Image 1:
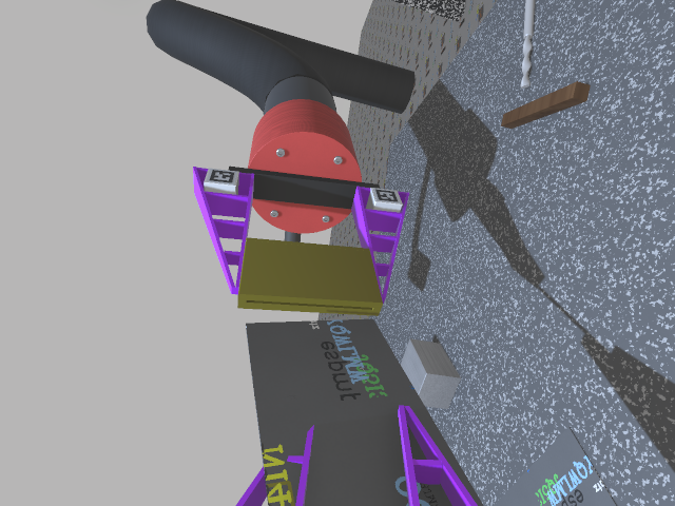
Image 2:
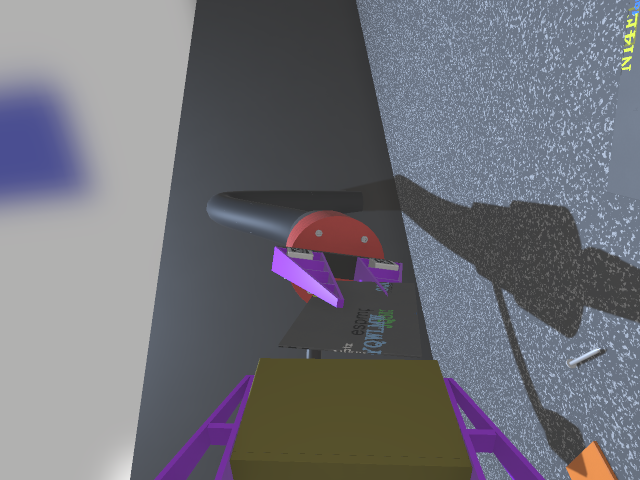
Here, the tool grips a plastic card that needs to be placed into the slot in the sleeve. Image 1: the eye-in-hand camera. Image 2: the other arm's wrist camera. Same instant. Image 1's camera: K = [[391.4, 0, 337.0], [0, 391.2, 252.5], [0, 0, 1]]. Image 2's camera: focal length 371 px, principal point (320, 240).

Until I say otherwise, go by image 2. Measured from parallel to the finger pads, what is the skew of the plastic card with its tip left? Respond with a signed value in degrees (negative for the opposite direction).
19

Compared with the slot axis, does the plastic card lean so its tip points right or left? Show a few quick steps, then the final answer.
Tip at (346, 351)
50 mm back along its center line: (361, 303)
If it were straight, that would be at (346, 282)
The difference has a component of 14.9 px right
At about 2.01 px/mm, that's 14.9 / 2.01 = 7.4 mm
Its tail end leans asin(7.4 / 50) = 9° that way, so its tip points left
Answer: left

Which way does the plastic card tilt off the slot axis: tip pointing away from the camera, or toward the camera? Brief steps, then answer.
Tip at (346, 351)
50 mm back along its center line: (361, 303)
If it were straight, that would be at (346, 282)
The difference has a component of 19.3 px away from the camera
At about 1.71 px/mm, that's 19.3 / 1.71 = 11.3 mm
Its tail end leans asin(11.3 / 50) = 13° that way, so its tip points toward the camera
Answer: toward

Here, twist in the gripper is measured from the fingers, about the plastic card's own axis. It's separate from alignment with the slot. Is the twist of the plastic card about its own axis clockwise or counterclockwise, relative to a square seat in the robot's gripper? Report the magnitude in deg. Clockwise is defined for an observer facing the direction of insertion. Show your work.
Across its tip, its midline runs from (281, 346) to (417, 356)
Square in the fingers, that would run from (281, 334) to (416, 369)
So it's rolled about 11° clockwise
Answer: clockwise, 11°
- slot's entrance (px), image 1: (311, 305)
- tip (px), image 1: (312, 321)
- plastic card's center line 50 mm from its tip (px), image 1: (349, 421)
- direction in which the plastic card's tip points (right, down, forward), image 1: [-0.28, -0.46, 0.85]
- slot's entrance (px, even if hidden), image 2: (347, 368)
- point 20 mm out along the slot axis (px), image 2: (346, 332)
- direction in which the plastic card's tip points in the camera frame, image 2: [-0.21, 0.19, -0.96]
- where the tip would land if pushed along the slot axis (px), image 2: (347, 368)
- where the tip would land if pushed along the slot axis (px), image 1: (311, 305)
